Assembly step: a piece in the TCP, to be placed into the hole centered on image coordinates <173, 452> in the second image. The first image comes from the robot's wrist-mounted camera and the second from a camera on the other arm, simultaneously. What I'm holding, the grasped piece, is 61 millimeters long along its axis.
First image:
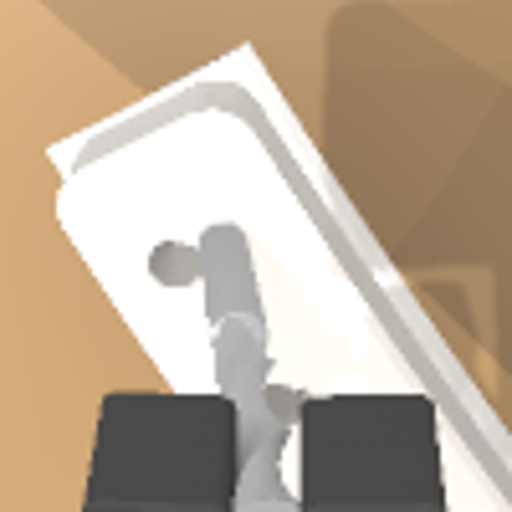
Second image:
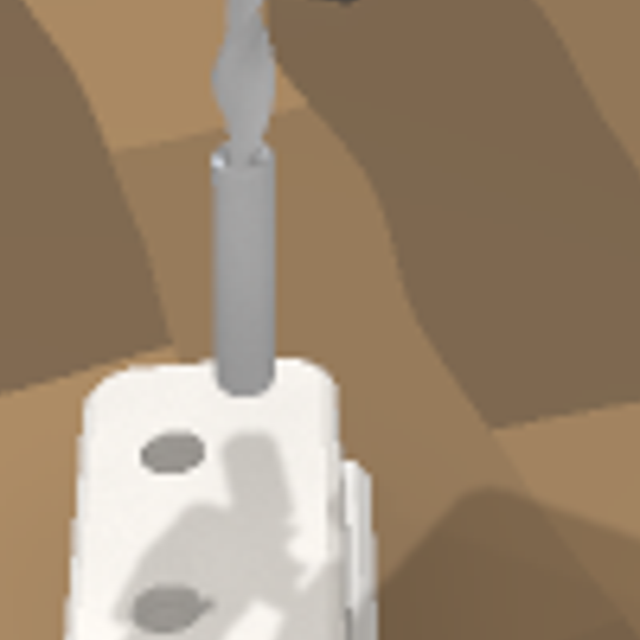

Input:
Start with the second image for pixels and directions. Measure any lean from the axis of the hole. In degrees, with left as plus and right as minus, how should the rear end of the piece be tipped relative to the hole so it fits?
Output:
+5°

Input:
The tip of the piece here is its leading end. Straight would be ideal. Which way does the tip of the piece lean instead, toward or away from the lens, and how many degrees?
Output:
Away from the lens, 3°

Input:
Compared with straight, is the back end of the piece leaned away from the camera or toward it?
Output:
Toward the camera

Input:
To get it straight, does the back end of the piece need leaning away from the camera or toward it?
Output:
Away from the camera

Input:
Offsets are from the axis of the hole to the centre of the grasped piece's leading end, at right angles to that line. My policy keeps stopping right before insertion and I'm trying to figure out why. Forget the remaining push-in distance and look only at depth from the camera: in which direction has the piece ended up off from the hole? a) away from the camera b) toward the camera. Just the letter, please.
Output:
a

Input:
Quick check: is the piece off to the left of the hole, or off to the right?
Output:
It's off to the right.

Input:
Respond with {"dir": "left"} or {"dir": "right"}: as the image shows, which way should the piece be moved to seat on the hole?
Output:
{"dir": "left"}
